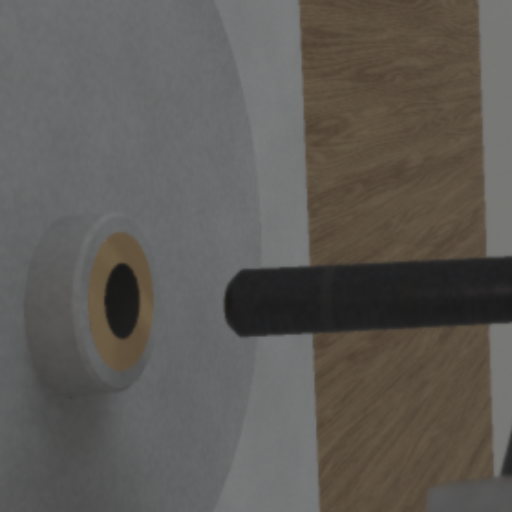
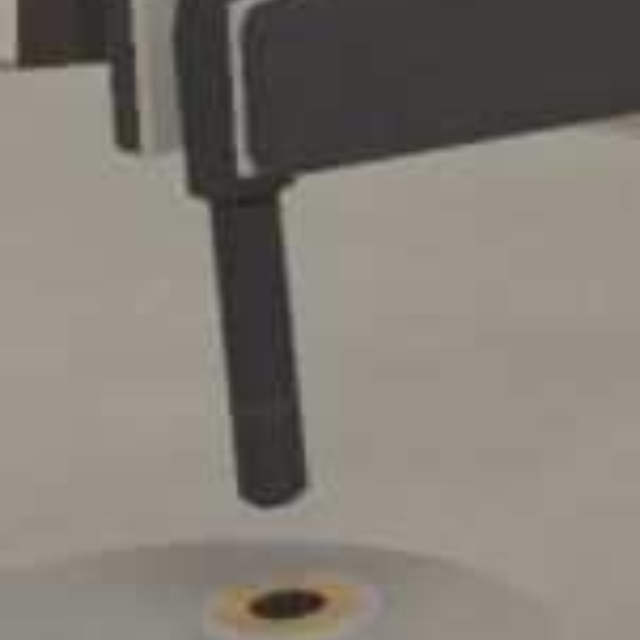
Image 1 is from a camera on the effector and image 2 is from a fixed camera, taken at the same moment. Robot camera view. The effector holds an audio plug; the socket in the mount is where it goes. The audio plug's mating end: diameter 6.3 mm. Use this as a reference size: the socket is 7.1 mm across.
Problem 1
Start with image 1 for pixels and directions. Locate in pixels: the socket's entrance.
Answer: (122, 300)
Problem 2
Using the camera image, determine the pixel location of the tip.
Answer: (232, 303)
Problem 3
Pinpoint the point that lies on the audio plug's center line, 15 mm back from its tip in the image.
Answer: (393, 295)
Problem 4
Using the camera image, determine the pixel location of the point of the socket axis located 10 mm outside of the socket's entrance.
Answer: (230, 291)
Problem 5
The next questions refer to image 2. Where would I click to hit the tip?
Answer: (274, 499)
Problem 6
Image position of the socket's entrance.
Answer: (287, 605)
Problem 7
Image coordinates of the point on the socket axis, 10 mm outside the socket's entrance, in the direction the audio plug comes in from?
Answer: (281, 503)
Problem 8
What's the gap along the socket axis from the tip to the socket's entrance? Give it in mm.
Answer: 9.9 mm
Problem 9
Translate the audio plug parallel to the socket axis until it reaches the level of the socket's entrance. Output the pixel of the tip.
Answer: (280, 601)
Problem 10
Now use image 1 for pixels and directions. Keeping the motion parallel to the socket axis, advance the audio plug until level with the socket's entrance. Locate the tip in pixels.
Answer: (125, 313)
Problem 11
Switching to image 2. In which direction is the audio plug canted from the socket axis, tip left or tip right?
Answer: right
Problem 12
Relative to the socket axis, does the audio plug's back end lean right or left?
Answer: left
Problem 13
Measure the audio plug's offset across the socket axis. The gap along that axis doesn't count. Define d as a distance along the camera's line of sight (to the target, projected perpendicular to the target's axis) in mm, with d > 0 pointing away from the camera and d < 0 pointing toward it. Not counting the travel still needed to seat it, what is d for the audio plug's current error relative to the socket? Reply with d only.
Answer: 1.2
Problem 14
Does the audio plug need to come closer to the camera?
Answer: Yes.
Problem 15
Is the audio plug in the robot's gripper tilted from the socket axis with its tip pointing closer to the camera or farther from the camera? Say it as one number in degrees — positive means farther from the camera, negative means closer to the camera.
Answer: -2
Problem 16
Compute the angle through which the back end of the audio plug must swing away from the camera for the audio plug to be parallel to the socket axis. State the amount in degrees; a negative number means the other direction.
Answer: -2
